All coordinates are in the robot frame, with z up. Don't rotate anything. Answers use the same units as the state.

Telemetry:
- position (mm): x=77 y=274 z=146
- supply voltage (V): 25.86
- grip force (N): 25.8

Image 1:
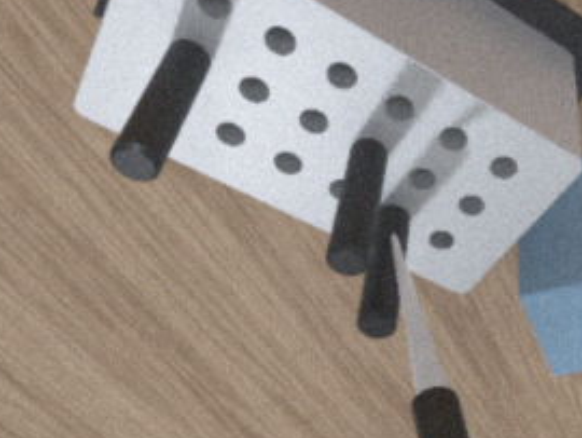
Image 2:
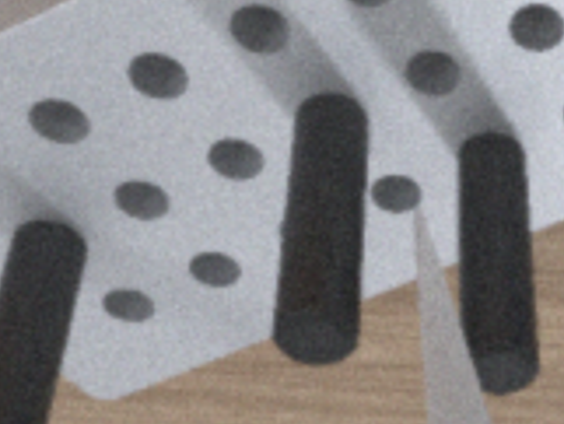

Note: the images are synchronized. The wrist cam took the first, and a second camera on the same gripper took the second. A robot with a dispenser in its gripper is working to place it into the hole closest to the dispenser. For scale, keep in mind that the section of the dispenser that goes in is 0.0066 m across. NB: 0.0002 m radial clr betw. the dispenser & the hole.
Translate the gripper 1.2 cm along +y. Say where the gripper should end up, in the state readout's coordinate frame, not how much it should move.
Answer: x=77 y=286 z=146

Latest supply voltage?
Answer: 25.86 V

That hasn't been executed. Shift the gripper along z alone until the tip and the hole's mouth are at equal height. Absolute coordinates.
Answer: x=77 y=274 z=125
